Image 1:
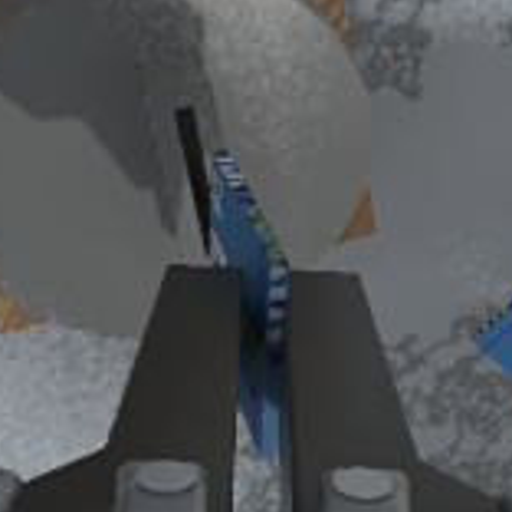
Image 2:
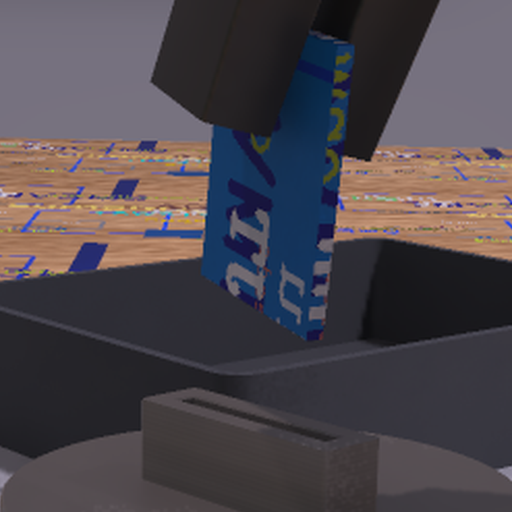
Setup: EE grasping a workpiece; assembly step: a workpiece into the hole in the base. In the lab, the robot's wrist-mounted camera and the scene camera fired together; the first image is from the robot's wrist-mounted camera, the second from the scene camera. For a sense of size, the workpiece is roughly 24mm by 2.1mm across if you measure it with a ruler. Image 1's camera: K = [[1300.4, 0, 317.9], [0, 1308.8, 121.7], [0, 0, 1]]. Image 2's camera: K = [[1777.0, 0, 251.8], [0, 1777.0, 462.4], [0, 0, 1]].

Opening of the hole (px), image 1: (199, 184)
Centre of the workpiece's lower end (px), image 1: (216, 236)
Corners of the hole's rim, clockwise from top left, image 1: (173, 111), (192, 106), (223, 252), (206, 256)
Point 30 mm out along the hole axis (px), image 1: (242, 313)
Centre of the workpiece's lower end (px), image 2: (259, 306)
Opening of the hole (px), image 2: (256, 417)
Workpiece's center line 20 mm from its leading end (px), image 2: (275, 133)
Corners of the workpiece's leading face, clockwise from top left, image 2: (200, 275), (216, 274), (322, 340), (306, 342)
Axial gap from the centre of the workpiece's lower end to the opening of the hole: 13 mm
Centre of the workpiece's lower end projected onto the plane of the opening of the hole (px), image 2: (256, 417)
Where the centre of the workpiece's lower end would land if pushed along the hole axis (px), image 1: (199, 184)
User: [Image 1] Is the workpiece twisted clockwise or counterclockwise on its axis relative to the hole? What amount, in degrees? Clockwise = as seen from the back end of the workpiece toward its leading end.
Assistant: Clockwise, 14°
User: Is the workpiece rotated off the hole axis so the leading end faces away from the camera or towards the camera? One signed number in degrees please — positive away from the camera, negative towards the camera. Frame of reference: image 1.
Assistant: 8
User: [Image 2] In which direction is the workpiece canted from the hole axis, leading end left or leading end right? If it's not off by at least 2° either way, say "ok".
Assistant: Left
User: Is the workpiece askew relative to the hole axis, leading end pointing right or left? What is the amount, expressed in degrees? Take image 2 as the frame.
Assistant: Left, 4°
